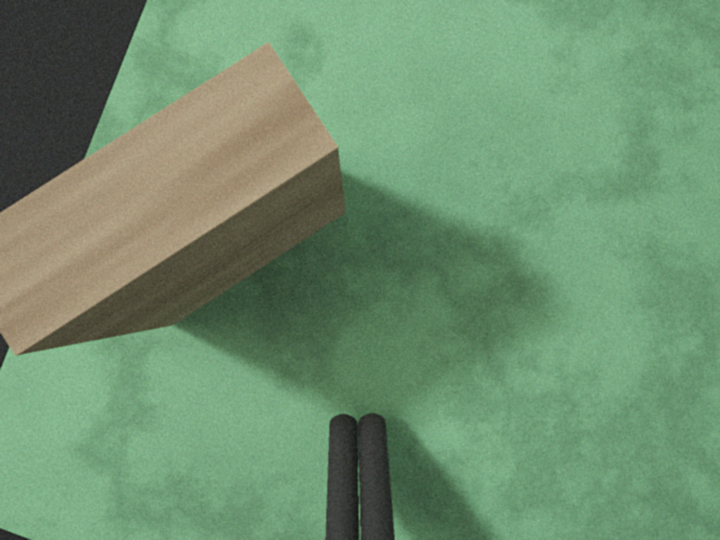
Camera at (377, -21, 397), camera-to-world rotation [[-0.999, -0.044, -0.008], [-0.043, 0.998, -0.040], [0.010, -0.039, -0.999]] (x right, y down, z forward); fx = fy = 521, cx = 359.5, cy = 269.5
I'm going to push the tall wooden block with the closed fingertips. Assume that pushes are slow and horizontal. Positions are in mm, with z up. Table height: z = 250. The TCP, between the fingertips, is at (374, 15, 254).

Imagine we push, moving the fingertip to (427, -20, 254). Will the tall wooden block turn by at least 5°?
Yes

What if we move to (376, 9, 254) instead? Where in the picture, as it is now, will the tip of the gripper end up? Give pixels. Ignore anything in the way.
(351, 401)

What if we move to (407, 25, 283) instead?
(204, 498)
